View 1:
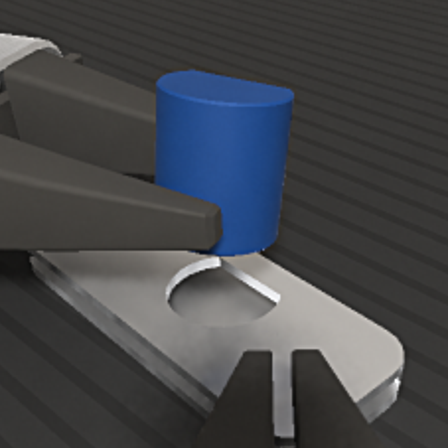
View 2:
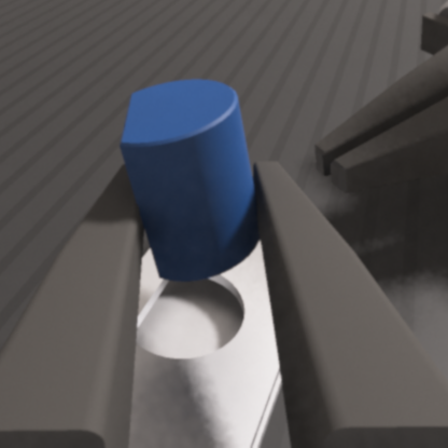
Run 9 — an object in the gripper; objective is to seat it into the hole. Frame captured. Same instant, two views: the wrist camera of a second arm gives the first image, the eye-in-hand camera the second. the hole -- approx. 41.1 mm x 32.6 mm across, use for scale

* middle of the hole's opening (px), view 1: (224, 289)
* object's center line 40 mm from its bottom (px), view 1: (224, 102)
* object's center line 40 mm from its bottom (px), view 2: (168, 124)
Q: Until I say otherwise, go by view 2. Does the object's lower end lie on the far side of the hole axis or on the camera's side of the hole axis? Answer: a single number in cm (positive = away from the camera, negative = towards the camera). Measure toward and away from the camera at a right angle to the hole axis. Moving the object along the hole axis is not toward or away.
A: 0.12
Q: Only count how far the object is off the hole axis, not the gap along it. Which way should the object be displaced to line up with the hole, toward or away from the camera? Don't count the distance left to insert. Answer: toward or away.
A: toward
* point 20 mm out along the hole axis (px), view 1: (220, 242)
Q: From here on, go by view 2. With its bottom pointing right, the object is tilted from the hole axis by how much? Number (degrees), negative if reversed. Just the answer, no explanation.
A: 11
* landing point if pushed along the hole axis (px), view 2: (198, 304)
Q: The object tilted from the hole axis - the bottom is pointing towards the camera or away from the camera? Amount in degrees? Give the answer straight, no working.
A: towards, 3 degrees
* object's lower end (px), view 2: (197, 239)
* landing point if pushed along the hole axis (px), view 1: (221, 298)
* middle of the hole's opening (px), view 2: (183, 307)
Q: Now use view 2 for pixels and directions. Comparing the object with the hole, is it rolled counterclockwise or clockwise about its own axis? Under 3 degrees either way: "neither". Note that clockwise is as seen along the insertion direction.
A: counterclockwise
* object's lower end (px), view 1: (216, 230)
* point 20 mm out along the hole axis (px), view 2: (181, 262)
